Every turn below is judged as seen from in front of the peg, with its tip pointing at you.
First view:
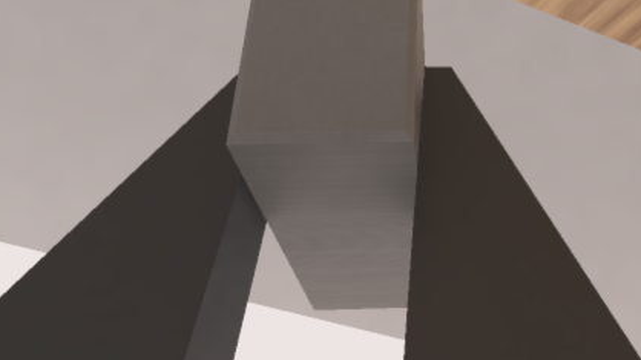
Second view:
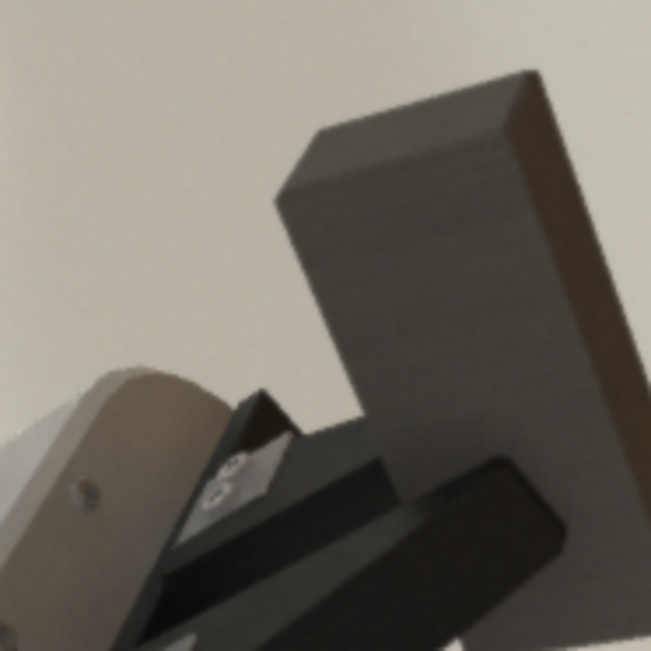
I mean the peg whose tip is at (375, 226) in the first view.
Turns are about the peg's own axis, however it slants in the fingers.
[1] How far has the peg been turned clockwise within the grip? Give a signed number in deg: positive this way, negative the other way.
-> 2
